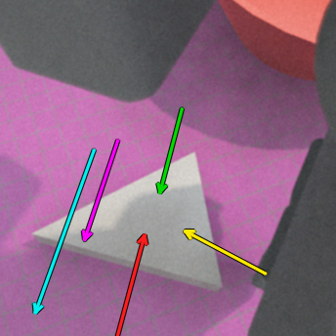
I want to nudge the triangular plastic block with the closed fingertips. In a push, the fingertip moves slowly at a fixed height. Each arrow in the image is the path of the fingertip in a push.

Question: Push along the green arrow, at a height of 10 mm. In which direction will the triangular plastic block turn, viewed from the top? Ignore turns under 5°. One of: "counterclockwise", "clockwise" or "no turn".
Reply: clockwise
